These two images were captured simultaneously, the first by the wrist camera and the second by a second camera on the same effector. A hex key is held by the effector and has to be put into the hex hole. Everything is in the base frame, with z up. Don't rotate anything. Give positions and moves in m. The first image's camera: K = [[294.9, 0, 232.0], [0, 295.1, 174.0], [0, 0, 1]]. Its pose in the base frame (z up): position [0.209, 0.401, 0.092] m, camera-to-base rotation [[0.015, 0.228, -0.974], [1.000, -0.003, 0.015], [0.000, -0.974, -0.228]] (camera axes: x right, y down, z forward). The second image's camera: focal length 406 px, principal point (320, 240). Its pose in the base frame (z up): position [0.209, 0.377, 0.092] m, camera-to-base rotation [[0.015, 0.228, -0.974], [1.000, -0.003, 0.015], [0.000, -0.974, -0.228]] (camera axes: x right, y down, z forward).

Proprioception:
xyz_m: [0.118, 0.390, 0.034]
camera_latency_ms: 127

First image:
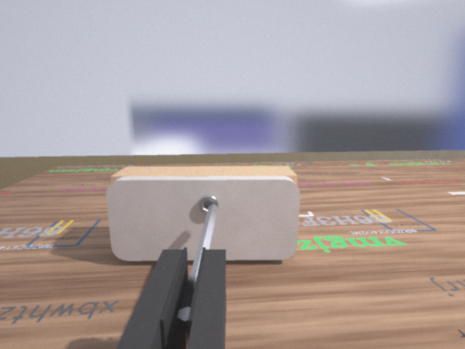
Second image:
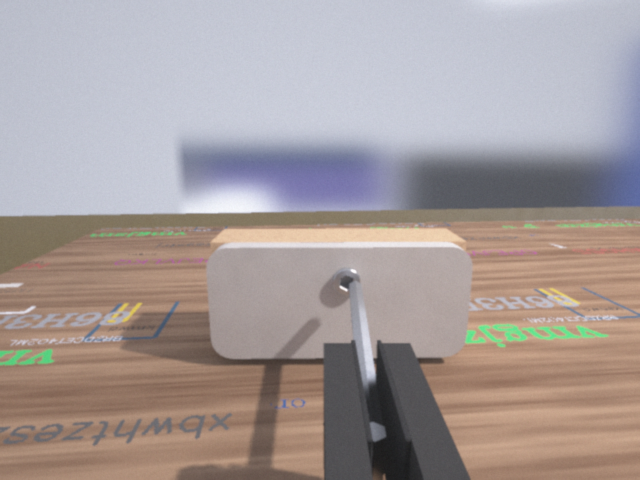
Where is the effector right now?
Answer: [0.118, 0.390, 0.034]
